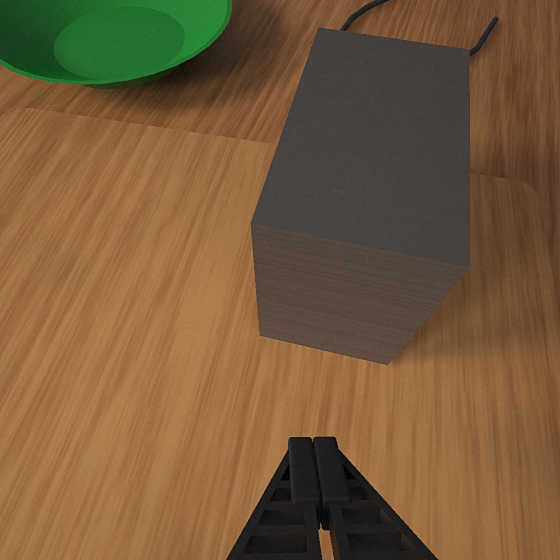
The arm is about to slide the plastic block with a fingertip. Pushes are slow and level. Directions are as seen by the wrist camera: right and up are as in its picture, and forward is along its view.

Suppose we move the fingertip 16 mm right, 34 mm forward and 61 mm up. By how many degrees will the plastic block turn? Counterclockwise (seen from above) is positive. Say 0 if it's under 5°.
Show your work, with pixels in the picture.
The push goes from (311, 450) to (351, 229).
In the picture, it goes mostly up.
The center of mass is at (354, 205). Projected to the push's height, it's at (357, 195).
The push's line passes through the center of mass.
Pushing up, through the center of mass, slides it with almost no turn.
Answer: 0
